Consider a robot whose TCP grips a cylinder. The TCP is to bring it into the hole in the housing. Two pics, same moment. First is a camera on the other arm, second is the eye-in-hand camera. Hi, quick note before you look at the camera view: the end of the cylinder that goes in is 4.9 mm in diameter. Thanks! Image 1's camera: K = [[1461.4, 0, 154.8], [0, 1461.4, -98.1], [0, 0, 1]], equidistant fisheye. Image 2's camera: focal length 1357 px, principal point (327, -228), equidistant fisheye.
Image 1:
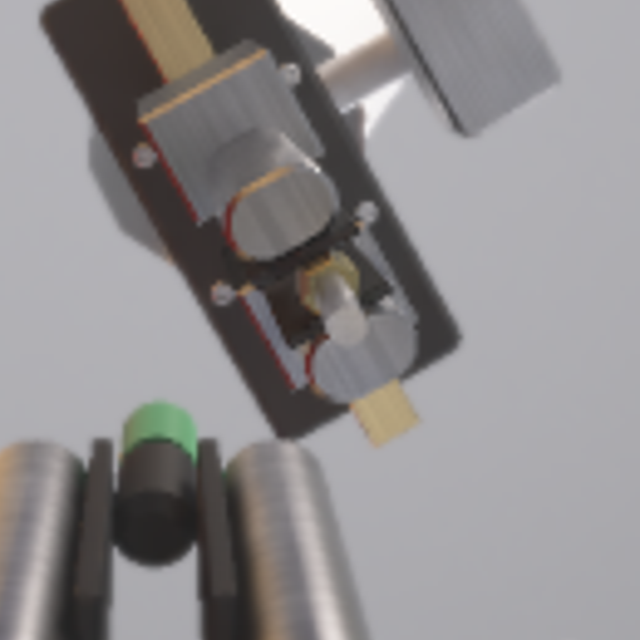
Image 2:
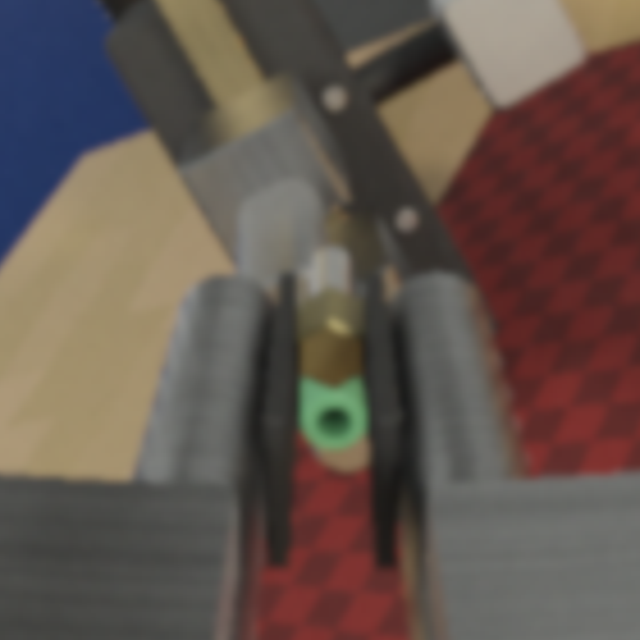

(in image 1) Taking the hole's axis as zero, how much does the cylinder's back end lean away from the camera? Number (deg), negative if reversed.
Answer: 2.3
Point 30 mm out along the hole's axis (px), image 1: (164, 359)
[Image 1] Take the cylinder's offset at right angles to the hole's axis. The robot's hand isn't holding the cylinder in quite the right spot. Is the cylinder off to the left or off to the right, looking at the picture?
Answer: It's off to the right.
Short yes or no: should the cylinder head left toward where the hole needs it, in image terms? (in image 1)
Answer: Yes
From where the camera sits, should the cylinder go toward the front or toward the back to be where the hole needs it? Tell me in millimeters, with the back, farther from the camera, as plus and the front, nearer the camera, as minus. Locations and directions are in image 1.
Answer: +8.9 mm
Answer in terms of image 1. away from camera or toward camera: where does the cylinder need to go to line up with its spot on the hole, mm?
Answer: away from camera, 8.9 mm
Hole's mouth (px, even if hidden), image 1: (160, 435)
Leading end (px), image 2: (331, 264)
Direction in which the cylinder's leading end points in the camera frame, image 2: [0.00, 0.04, 1.00]
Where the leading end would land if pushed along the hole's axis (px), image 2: (329, 253)
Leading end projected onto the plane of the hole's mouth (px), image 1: (352, 339)
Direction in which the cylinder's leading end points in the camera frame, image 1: [-0.02, -0.04, -1.00]
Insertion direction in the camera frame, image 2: [-0.03, 0.07, 1.00]
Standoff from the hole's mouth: 0.0055 m
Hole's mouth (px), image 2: (334, 422)
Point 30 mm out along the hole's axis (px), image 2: (343, 518)
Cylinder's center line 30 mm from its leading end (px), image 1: (323, 275)
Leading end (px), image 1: (347, 326)
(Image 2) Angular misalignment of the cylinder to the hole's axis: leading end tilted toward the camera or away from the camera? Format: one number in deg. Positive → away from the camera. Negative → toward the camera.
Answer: -1.3
